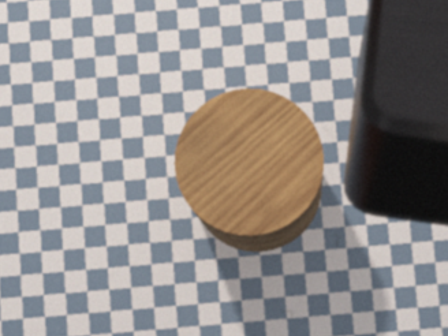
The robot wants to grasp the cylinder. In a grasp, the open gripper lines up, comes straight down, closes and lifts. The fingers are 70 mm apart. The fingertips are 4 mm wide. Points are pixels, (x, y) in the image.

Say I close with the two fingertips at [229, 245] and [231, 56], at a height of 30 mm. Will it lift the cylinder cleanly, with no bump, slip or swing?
Yes.
